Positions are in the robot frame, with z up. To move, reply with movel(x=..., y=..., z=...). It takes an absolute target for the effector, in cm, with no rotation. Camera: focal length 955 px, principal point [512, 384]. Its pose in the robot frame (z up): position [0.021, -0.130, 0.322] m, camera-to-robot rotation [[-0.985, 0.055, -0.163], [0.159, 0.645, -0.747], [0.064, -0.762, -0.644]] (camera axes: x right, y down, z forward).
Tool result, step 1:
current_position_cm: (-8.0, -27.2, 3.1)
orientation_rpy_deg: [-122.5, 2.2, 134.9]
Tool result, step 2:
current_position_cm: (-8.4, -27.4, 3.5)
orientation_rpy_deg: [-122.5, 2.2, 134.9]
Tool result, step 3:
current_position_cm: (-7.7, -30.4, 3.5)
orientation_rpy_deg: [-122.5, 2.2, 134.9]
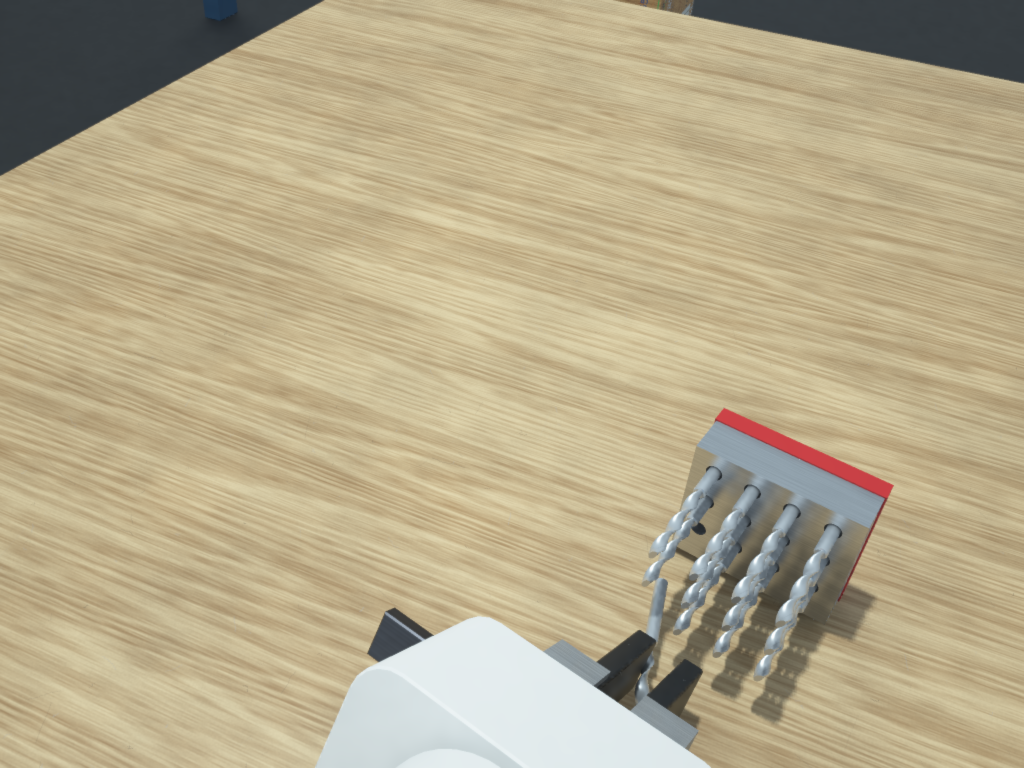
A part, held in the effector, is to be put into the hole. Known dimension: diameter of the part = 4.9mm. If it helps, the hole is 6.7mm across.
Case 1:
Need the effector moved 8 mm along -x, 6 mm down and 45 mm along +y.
movel(x=-8.5, y=-25.9, z=2.9)
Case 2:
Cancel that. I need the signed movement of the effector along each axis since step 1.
(0.3, -3.2, 0.4)
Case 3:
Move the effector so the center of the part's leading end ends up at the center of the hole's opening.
movel(x=-9.8, y=-32.6, z=3.8)
